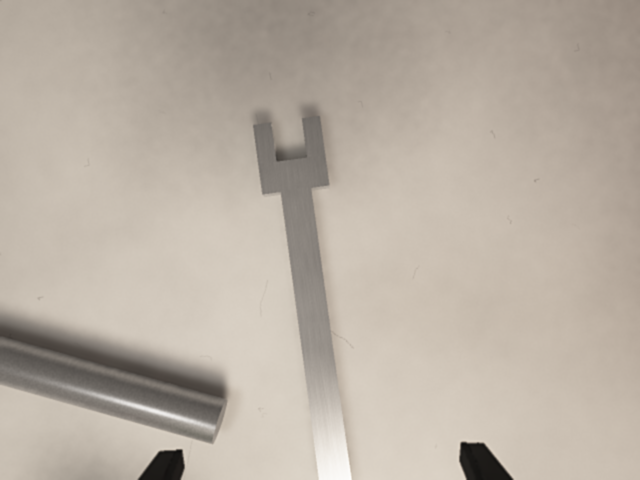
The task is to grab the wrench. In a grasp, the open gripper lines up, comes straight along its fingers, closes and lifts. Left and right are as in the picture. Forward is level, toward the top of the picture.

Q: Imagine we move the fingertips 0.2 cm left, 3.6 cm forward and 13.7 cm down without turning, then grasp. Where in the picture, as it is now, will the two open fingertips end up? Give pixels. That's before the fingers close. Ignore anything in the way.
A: [249, 298] and [386, 295]

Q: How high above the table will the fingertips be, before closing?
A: 0.5 cm

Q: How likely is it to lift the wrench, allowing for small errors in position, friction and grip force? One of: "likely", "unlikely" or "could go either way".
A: likely

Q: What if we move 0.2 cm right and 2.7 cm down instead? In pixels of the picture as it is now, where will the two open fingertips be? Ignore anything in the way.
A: [212, 424] and [441, 419]
